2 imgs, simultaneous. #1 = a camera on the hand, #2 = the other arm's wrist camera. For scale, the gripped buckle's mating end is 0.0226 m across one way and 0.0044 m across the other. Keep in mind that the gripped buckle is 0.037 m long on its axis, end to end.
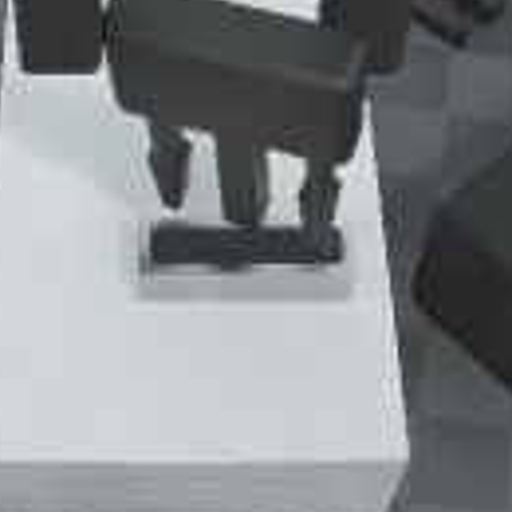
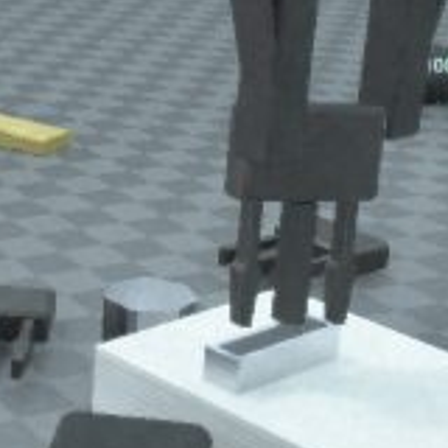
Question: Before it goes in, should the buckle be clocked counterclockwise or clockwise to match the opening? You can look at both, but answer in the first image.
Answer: counterclockwise
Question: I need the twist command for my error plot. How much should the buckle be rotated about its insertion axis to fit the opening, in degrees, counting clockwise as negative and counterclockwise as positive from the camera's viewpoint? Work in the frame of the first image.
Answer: 21°
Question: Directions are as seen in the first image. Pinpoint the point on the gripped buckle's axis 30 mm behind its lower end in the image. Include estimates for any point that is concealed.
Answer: (234, 70)
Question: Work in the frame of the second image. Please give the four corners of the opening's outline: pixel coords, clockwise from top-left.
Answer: (215, 346), (307, 315), (330, 325), (239, 357)
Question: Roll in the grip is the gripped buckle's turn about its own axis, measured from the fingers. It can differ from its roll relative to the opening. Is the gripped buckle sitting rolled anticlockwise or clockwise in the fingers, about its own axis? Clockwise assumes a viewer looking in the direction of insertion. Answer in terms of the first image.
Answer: Clockwise
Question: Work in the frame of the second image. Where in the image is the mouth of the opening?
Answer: (274, 335)
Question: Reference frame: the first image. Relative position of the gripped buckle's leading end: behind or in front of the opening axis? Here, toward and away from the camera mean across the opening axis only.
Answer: Behind
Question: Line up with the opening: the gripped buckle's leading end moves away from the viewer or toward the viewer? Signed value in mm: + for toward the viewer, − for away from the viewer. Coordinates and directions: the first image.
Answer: 2.5
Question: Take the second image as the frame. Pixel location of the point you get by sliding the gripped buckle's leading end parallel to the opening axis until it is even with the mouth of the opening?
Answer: (286, 340)
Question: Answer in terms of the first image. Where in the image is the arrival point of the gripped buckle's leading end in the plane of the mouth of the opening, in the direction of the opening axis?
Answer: (245, 227)
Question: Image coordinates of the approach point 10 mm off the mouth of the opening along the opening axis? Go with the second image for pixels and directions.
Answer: (279, 281)
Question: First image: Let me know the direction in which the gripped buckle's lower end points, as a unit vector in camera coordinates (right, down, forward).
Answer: [0.10, 0.60, 0.79]
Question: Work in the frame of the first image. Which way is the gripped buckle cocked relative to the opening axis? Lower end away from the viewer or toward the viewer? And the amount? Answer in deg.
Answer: Away, 6°
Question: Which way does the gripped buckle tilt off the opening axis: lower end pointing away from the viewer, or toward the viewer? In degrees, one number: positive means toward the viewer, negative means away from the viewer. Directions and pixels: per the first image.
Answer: -6
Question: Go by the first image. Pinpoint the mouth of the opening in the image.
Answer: (247, 245)
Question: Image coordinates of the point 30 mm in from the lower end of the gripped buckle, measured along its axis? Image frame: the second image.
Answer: (306, 147)
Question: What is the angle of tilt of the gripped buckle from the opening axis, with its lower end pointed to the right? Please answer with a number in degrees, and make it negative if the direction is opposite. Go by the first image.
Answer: 6
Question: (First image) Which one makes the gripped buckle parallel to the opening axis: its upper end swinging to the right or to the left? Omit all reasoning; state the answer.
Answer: Right
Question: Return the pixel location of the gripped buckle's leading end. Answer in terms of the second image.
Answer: (287, 322)
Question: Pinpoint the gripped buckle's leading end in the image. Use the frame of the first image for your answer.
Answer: (247, 212)
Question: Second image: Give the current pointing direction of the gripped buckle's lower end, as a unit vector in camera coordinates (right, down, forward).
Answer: [-0.06, 0.97, 0.24]
